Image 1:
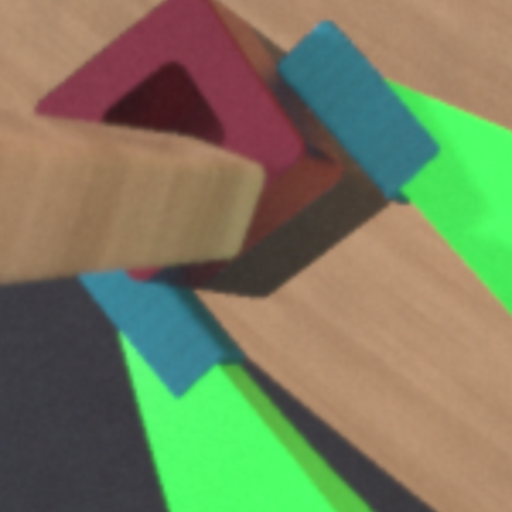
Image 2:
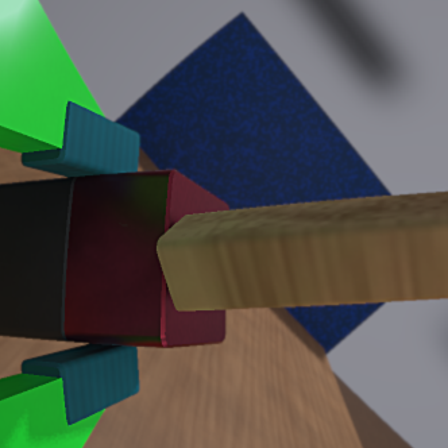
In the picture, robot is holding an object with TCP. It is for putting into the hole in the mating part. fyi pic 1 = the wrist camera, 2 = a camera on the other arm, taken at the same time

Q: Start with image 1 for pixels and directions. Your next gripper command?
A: Swing the object's rear end 6 deg toward the top of the picture and 3 deg further from the camera, pivoting on its leading end. Roll it 33 deg clockwise, as seen from its rear end. Move the object 4.6 mm toward the top of the picture and 8.0 mm further from the camera. Then guide it straight in.
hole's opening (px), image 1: x=161, y=129
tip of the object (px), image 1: x=207, y=197
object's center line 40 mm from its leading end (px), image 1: x=24, y=193
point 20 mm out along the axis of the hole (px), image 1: x=77, y=92
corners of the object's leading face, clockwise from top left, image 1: x=181, y=133, x=268, y=167, x=235, y=262, x=149, y=226
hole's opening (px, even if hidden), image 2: x=200, y=265
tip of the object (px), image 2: x=182, y=262
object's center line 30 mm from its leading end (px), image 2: x=419, y=245
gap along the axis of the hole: 1.4 mm
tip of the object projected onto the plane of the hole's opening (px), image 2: x=173, y=262
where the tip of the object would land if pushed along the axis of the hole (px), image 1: x=212, y=199
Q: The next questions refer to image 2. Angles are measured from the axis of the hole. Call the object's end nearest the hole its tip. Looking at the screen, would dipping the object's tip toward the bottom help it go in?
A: No
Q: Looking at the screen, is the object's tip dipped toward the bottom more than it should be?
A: Yes
